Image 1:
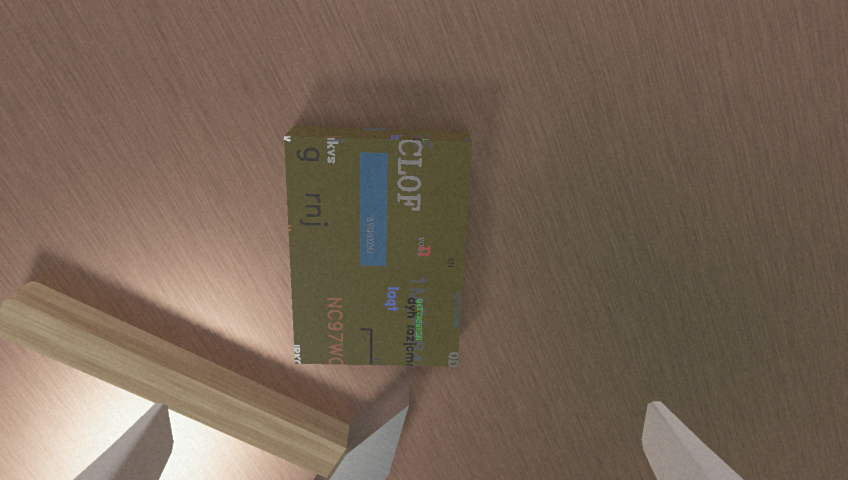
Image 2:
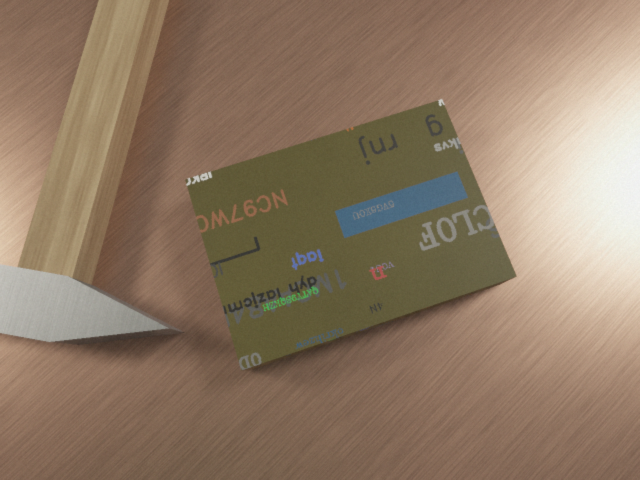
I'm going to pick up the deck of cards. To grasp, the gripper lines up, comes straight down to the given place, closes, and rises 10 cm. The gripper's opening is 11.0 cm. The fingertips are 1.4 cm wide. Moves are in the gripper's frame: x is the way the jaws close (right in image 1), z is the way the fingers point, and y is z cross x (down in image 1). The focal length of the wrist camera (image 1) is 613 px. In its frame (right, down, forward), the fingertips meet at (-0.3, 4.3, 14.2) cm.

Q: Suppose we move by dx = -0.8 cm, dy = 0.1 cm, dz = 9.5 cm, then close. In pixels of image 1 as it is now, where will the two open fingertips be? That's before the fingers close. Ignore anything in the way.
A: (241, 263) and (532, 263)

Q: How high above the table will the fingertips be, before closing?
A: 1.7 cm

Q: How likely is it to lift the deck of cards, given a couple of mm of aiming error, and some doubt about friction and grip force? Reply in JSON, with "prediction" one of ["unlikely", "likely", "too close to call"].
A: {"prediction": "too close to call"}
